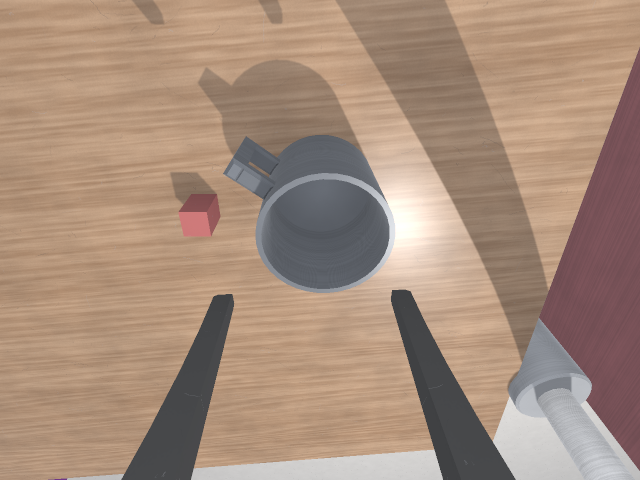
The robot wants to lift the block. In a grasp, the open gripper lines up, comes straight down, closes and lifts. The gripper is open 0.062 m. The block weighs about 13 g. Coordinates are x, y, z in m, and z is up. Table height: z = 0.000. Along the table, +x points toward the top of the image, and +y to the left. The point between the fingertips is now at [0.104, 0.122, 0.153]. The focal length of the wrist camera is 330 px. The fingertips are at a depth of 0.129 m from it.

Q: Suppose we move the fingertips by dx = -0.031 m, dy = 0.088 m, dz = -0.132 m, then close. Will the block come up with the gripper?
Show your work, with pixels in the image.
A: Open fingertips: [156, 214] and [236, 213]
Their height above the table: 0.020 m
Way in: clear.
The fingers overlap it by 0.012 m from their tips.
Width at the pads: 0.019 m
Once gripped, the pads press on it head-on.
Weight: about 13 g
Center of mass: [200, 214], 0.003 m horizontally from the middle of where it's gripped
The pads can hold that.
Answer: Yes
